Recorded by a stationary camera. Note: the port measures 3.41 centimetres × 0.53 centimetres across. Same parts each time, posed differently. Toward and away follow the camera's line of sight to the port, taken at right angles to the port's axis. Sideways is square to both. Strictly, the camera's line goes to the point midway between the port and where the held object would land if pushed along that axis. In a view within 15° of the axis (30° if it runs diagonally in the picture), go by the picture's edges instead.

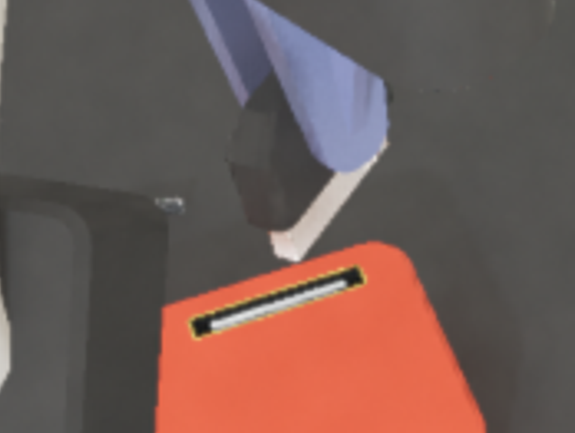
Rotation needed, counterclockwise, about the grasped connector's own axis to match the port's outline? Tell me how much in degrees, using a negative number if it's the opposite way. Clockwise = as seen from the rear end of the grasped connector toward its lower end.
-44
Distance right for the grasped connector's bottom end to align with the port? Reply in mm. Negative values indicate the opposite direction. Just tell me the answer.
-16
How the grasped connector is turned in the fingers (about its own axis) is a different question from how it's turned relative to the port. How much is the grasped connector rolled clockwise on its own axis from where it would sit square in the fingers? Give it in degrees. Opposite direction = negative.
-19
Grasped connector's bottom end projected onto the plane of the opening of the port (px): (357, 282)

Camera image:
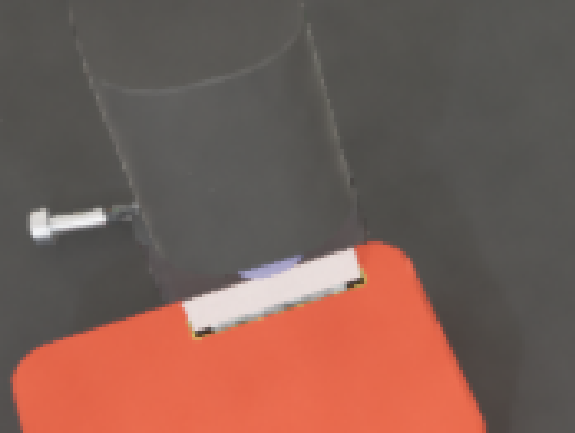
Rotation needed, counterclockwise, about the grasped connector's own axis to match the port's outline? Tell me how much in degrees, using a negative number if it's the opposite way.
0
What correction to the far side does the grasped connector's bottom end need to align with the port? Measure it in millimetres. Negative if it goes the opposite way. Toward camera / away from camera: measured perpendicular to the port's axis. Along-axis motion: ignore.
0
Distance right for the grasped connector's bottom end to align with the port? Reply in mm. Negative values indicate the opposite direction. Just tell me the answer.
0
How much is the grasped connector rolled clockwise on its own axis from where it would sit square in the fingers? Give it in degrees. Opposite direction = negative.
-2
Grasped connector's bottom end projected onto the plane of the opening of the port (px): (277, 301)

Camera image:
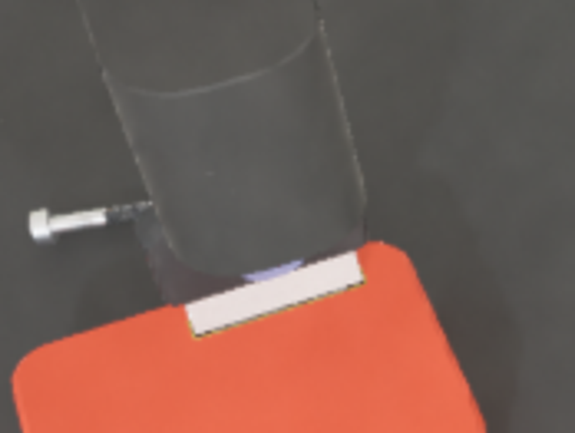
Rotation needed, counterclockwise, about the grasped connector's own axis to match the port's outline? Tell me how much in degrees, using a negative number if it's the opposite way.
0
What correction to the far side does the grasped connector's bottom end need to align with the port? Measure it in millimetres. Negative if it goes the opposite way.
0
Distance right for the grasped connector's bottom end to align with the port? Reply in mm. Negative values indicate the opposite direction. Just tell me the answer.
0
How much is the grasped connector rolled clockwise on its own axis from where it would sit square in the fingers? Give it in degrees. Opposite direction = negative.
0
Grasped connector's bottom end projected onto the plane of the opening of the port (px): (277, 301)

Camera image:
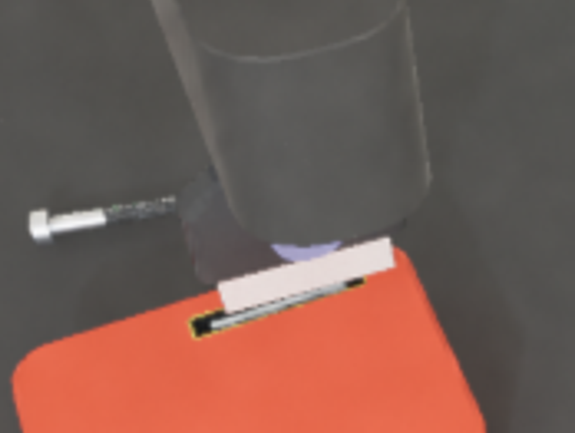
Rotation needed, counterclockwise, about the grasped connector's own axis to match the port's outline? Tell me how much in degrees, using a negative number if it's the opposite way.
0
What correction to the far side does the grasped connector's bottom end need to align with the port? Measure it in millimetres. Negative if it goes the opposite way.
0
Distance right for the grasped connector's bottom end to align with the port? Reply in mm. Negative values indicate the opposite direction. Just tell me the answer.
-7
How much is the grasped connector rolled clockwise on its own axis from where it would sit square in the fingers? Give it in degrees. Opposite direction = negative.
0
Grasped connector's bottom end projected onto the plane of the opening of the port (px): (311, 291)

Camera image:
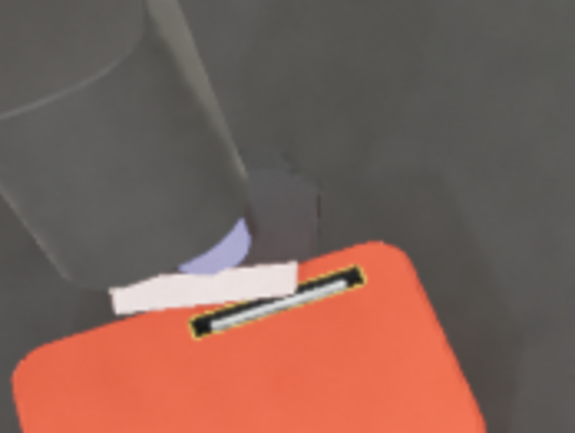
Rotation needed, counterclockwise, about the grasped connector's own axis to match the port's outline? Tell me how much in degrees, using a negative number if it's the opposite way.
0
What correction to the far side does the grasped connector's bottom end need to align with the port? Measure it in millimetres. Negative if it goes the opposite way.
0
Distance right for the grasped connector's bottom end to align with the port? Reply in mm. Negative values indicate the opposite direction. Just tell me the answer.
13
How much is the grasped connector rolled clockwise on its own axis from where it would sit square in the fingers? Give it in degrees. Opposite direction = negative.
0
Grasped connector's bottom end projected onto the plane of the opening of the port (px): (214, 322)

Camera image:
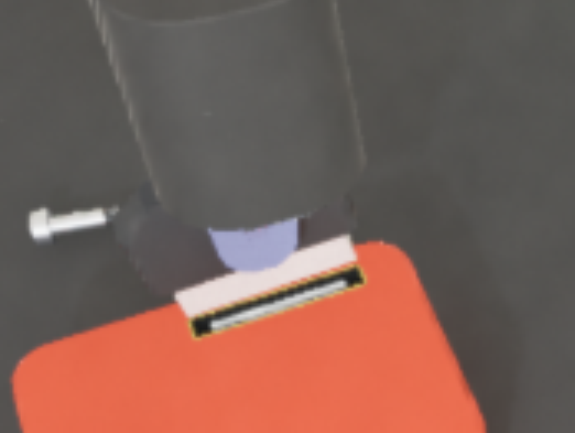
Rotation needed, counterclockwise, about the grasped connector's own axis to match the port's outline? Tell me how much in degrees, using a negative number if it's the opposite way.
5
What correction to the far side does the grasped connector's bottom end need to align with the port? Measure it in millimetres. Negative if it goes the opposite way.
3
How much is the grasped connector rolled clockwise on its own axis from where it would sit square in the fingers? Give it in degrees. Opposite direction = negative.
5
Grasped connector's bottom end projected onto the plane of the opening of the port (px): (280, 311)

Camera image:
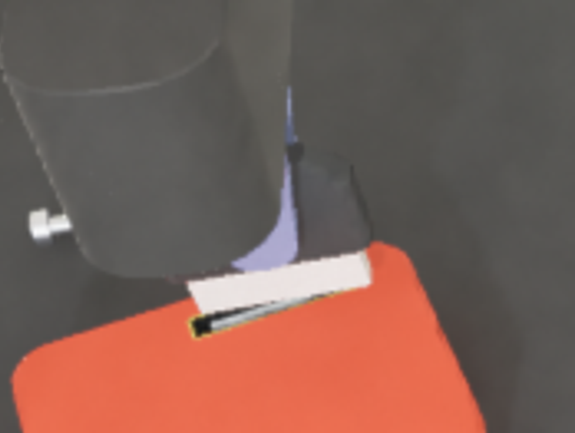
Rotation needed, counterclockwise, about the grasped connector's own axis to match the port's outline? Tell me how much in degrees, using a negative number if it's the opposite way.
17
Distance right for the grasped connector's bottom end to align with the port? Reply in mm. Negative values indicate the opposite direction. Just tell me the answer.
-2
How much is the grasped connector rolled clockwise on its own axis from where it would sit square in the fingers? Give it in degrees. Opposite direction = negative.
0
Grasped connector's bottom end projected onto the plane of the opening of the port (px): (290, 300)

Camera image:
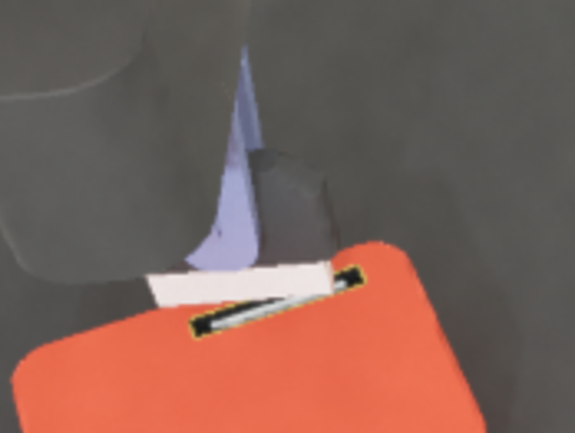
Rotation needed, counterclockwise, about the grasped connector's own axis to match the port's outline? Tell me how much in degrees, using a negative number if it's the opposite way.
20
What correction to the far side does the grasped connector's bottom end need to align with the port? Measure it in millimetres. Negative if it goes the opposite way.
0
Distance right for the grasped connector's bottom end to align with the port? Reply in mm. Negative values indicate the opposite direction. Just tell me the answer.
5
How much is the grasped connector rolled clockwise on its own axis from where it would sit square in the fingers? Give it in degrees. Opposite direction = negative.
0
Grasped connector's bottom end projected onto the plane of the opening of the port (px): (253, 309)
